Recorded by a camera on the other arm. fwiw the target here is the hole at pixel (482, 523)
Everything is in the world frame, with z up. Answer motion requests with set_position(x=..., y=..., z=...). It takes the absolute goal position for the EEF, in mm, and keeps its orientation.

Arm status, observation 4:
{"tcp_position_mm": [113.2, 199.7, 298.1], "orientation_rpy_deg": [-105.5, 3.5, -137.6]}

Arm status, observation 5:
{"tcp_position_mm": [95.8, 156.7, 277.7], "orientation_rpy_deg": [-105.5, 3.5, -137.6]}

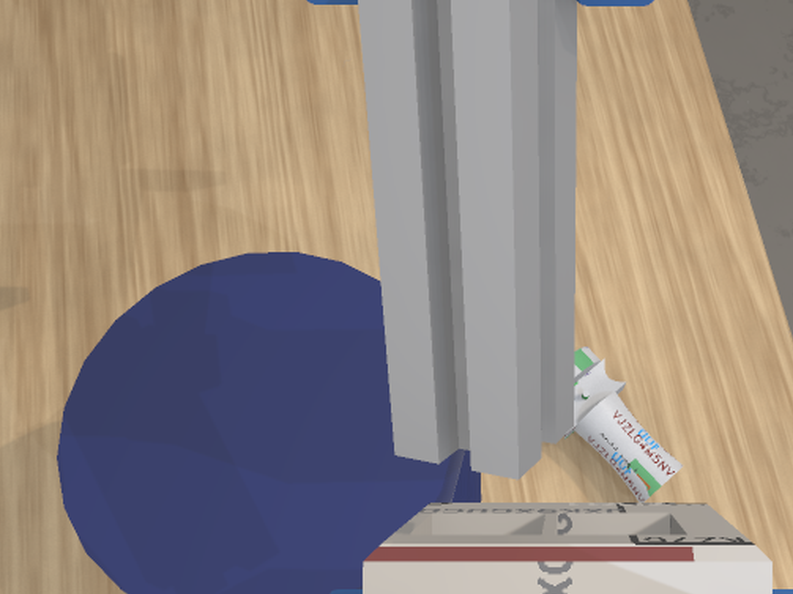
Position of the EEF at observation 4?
[113.2, 199.7, 298.1]
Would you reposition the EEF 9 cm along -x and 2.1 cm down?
set_position(x=5.8, y=156.7, z=256.7)
